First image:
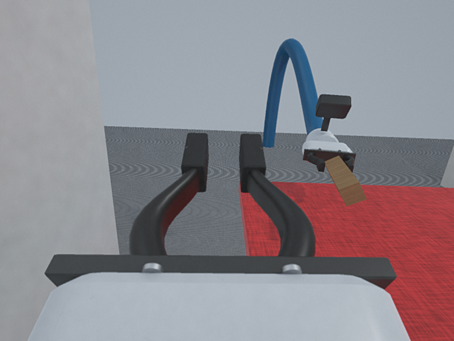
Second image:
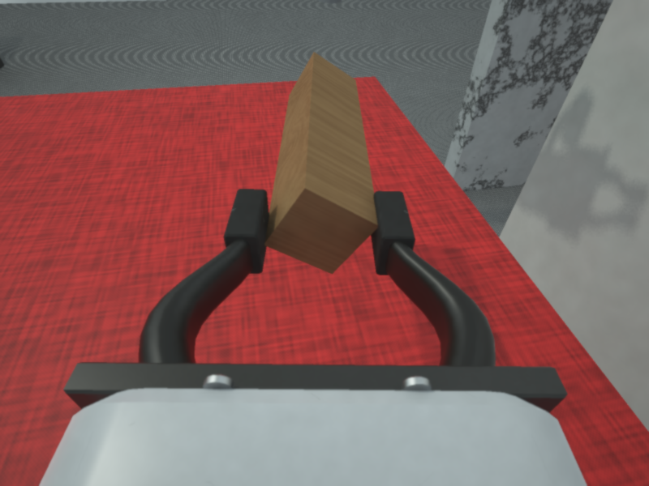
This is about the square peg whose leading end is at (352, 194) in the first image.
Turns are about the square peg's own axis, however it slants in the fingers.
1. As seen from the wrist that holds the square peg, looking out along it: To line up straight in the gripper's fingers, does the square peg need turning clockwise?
No
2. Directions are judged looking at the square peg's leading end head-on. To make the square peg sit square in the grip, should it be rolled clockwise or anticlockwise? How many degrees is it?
31 degrees clockwise
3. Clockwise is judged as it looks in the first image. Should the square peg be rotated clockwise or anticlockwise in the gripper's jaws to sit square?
Clockwise
